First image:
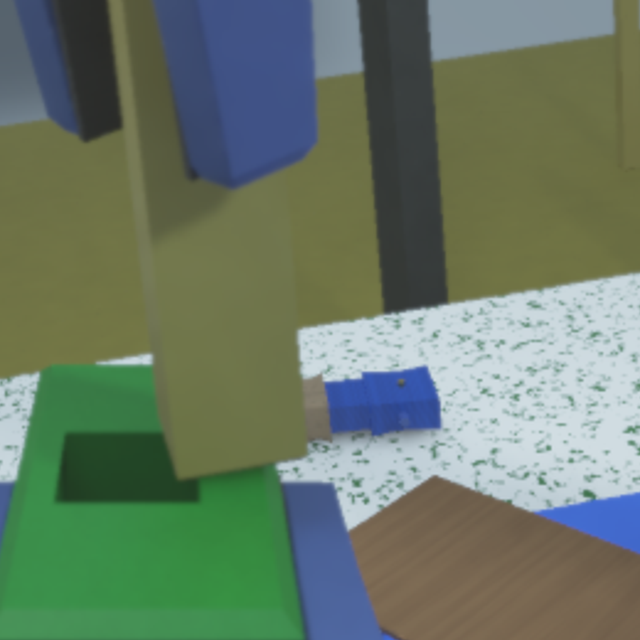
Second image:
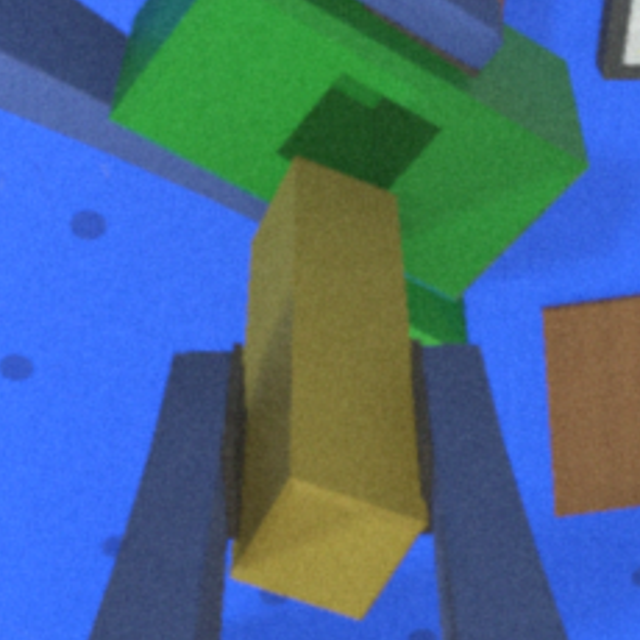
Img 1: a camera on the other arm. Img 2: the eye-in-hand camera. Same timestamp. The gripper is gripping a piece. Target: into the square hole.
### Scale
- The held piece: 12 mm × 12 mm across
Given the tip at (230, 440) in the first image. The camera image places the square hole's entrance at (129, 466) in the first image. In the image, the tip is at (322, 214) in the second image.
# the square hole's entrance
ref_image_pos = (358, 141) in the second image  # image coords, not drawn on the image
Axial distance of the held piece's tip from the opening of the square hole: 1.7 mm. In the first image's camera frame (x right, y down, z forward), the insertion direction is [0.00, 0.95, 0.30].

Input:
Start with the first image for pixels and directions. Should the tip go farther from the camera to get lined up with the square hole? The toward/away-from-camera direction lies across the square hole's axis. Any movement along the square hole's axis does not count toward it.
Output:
No

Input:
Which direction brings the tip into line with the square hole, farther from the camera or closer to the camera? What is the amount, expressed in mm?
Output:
2.0 mm closer

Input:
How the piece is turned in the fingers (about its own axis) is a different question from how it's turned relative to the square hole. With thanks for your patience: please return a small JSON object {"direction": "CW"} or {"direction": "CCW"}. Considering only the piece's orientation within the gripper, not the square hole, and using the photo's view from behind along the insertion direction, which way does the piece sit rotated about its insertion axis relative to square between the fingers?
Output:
{"direction": "CW"}

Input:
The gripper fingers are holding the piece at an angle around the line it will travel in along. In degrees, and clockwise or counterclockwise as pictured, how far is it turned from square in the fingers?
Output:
27 degrees, clockwise

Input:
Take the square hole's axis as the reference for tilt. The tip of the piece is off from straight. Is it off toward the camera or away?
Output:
away

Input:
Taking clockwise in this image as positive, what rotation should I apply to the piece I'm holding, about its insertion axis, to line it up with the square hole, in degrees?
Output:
+9°

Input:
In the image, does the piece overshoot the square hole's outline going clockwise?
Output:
No.

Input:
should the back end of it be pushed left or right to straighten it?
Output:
right

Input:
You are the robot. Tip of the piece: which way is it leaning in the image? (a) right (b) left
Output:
a

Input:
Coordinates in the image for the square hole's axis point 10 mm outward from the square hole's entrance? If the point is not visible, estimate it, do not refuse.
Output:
(128, 369)

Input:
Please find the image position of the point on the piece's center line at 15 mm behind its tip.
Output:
(216, 296)

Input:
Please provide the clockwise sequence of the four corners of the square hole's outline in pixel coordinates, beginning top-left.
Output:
(65, 432), (197, 432), (200, 503), (53, 503)

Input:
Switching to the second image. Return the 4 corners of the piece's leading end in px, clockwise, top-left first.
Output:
(298, 159), (388, 194), (346, 267), (258, 234)

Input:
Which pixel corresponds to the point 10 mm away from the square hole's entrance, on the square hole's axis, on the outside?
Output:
(358, 200)

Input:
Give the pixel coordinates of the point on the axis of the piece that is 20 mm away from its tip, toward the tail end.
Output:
(324, 330)

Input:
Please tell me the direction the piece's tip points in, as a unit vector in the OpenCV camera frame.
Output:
[-0.01, -0.45, 0.89]

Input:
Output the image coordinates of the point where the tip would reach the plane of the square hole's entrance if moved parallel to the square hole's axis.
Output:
(323, 205)

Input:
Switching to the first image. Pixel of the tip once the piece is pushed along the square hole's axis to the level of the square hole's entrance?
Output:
(230, 456)
